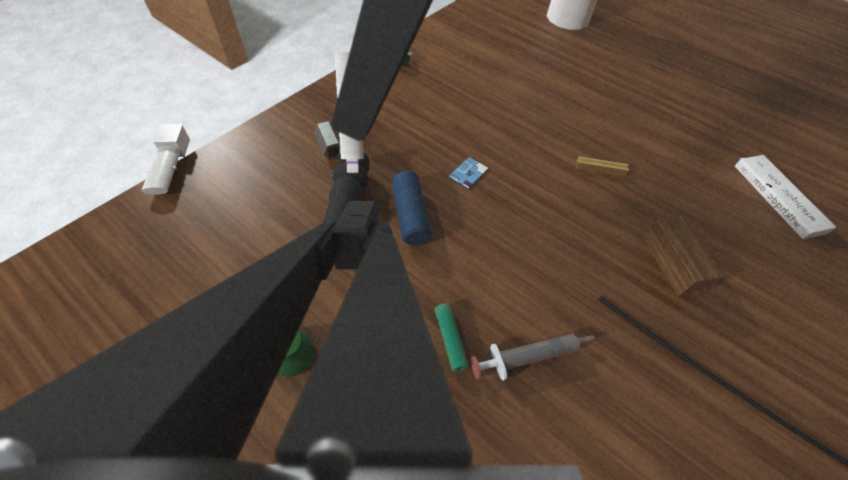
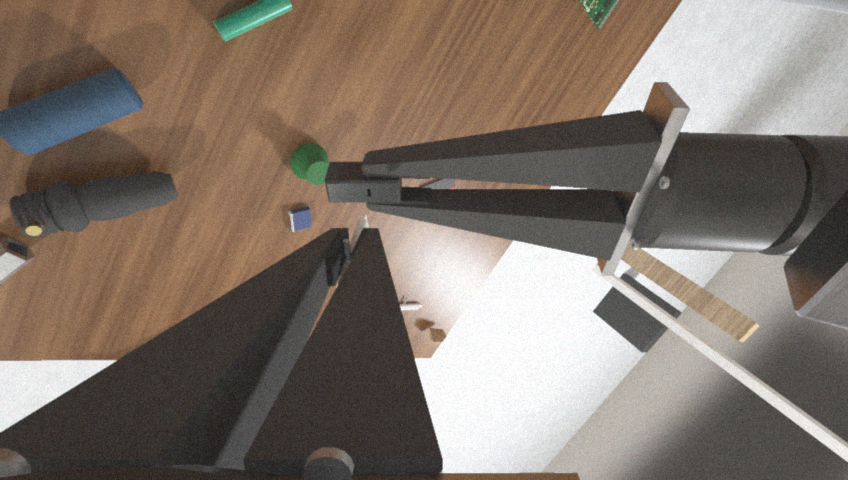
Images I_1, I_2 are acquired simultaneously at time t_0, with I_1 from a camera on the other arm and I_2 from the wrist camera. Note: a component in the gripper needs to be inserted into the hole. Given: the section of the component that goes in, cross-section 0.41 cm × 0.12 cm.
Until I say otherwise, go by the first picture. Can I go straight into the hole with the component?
No. Tilt the component's back end 5° toward the viewer, pivoting on its tip. Then push it straight in.
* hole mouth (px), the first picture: (356, 215)
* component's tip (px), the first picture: (353, 172)
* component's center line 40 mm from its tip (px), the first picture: (347, 53)
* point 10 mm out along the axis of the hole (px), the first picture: (354, 190)
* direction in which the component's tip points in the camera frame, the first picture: [0.00, 0.95, 0.31]
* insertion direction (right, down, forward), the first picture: [0.00, 0.92, 0.40]
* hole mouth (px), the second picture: (368, 192)
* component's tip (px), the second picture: (365, 217)
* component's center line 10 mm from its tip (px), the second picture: (360, 233)
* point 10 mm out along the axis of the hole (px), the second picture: (366, 206)
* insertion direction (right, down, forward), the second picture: [0.00, -0.69, 0.72]
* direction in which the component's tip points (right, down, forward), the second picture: [0.09, -0.69, 0.72]
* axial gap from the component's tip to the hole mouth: 17 mm
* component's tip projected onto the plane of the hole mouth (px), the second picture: (369, 192)
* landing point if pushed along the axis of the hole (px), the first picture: (356, 215)
